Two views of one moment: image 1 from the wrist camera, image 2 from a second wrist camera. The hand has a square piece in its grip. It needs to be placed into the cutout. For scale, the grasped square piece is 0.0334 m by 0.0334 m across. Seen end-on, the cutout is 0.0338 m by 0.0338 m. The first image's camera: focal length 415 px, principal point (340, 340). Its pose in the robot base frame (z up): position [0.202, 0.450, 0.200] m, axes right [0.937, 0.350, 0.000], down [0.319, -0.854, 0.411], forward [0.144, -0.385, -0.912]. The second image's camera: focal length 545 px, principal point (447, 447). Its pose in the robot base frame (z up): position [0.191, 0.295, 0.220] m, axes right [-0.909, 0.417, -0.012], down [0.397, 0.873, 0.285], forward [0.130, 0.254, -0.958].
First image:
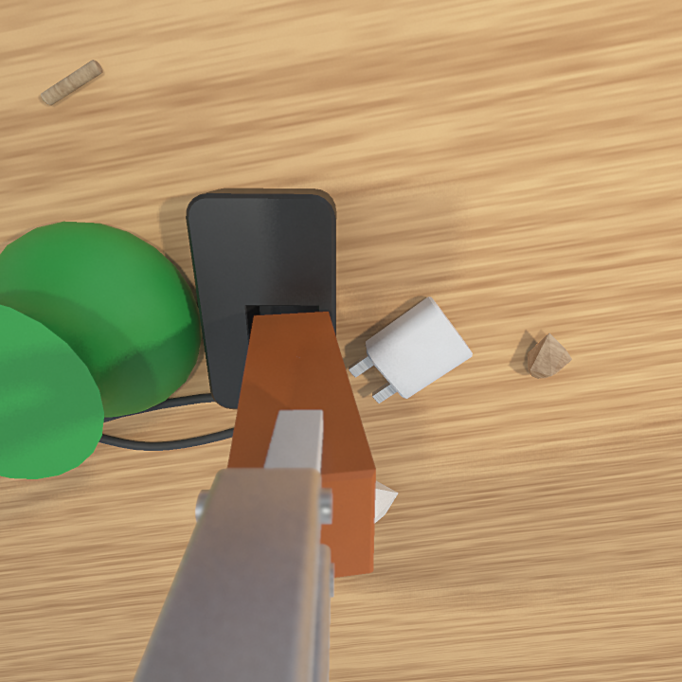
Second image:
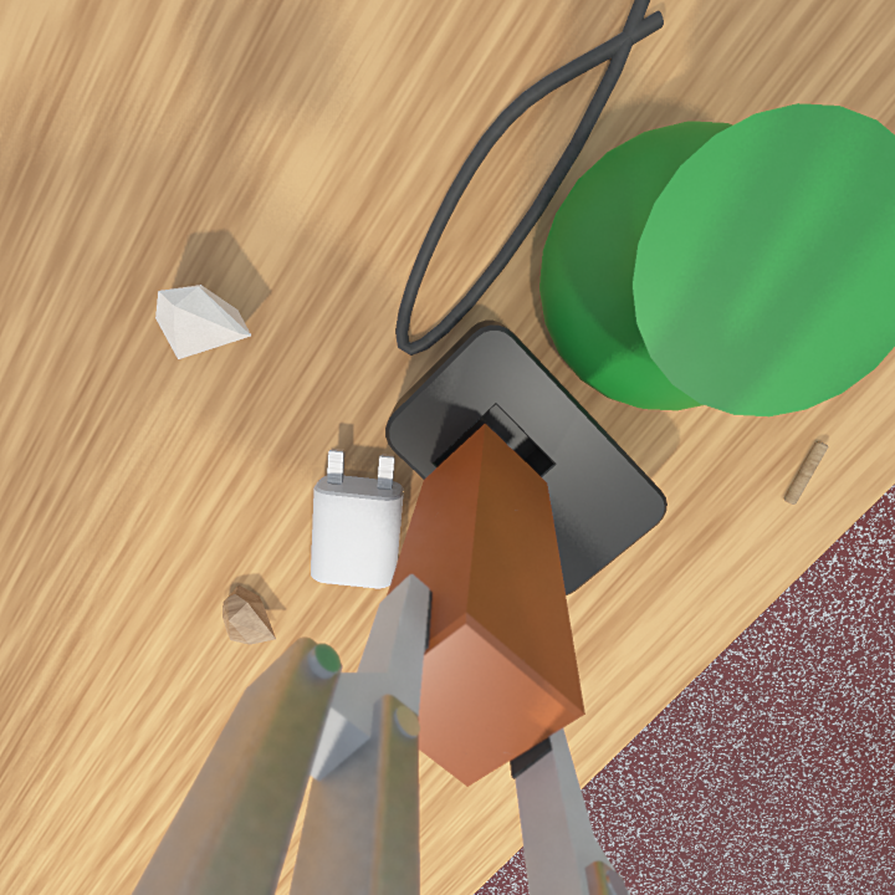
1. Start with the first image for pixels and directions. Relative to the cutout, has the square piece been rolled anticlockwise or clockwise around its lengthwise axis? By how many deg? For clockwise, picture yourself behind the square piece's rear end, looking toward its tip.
Anticlockwise, 1 degree

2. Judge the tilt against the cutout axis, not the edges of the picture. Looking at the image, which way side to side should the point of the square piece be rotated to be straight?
Right

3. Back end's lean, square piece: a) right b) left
a

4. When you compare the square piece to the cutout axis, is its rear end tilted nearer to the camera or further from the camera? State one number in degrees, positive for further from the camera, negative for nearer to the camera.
-3

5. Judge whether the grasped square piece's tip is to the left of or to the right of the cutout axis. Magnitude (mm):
Right, 5.5 mm
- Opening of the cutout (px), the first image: (283, 339)
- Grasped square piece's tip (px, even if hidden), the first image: (293, 346)
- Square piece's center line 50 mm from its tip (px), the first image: (297, 403)
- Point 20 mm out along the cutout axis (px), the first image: (278, 357)
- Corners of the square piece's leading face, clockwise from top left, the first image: (257, 317), (325, 313), (327, 372), (263, 377)
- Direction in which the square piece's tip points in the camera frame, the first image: [-0.13, -0.40, 0.91]
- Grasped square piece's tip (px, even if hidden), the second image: (484, 480)
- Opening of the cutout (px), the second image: (494, 463)
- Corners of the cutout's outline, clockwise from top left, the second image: (433, 463), (496, 404), (554, 464), (492, 519)
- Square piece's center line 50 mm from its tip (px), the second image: (479, 552)
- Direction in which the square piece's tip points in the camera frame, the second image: [0.10, -0.38, 0.92]
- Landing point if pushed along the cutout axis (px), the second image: (483, 473)
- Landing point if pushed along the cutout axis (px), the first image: (295, 339)
